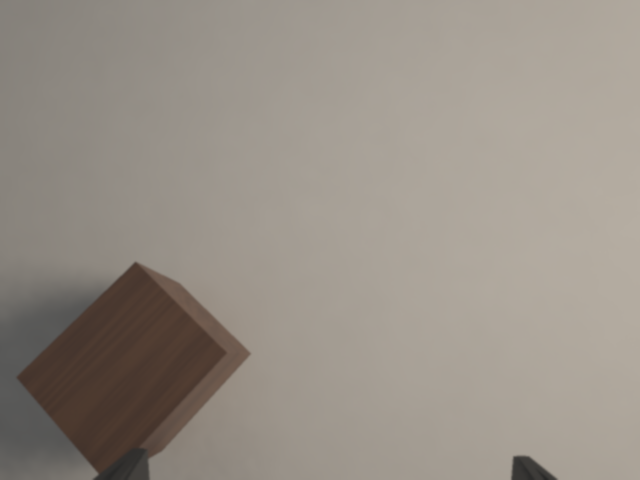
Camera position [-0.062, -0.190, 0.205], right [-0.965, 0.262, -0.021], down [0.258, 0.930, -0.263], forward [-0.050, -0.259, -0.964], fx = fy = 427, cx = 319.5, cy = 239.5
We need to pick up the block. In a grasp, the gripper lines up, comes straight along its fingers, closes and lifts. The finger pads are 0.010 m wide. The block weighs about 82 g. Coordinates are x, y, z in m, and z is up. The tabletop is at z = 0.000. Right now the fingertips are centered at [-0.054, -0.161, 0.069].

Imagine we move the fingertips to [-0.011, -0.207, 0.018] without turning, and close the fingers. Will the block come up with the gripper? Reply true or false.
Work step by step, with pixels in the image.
Open fingertips: [82, 348] and [324, 351]
Their height above the table: 0.018 m
Way in: a finger hits the block at [26, 389].
Answer: false
